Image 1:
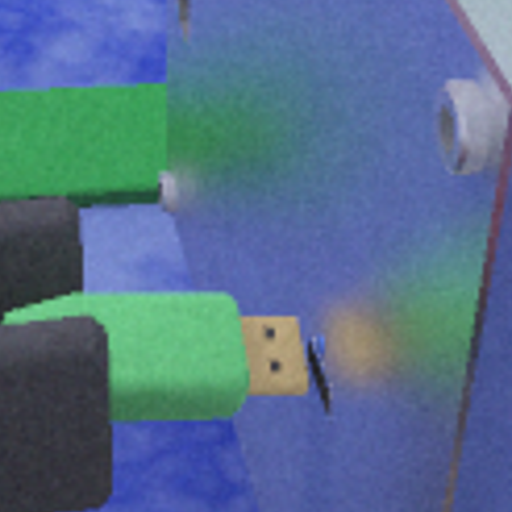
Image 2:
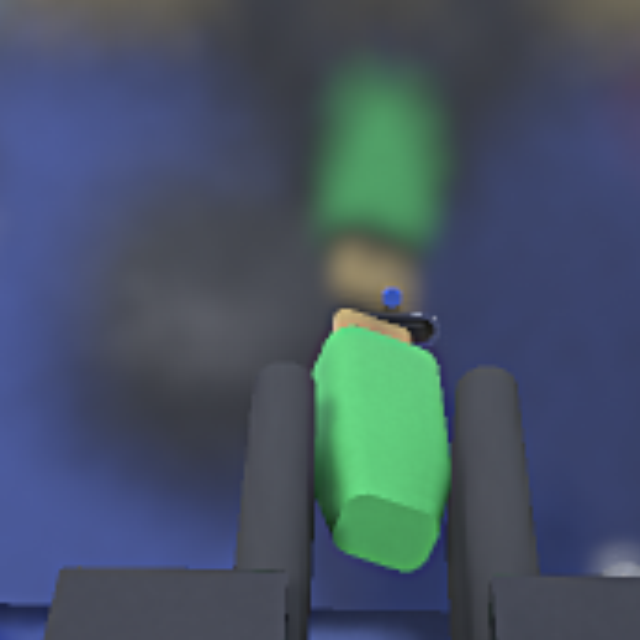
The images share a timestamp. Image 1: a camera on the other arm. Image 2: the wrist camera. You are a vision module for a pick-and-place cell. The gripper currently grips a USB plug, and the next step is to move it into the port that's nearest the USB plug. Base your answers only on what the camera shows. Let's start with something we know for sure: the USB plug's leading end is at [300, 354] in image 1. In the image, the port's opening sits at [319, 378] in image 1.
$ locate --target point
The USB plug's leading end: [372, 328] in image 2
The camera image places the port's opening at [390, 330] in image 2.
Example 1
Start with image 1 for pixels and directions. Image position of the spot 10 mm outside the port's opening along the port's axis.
[219, 391]
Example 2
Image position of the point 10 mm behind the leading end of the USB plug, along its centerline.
[202, 356]
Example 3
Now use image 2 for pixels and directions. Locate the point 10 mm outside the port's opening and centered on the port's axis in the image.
[391, 406]
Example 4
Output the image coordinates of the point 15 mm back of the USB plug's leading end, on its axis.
[378, 423]
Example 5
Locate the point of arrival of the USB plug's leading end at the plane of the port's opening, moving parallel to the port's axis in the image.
[372, 317]
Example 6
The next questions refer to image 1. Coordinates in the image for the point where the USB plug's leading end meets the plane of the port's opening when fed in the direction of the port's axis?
[316, 352]
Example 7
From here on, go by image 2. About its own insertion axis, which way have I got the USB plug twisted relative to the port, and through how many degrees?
Clockwise, through 21 degrees.
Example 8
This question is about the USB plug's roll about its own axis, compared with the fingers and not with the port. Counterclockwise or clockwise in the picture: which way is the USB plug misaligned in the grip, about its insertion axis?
clockwise
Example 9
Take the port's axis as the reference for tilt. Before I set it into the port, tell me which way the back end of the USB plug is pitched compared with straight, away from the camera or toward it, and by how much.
Toward the camera by 10°
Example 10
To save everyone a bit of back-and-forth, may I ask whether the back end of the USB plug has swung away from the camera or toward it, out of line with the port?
Toward
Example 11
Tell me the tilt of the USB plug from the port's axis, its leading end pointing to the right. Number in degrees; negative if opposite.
-2
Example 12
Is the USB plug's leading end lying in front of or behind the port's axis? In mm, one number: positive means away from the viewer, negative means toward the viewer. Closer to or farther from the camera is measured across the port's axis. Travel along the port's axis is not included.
-1.7
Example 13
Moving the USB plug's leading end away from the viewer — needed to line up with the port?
Yes
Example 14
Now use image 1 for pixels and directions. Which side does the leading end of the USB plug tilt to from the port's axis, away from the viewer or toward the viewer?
Away
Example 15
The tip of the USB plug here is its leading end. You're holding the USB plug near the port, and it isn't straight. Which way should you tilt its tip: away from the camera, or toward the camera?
toward
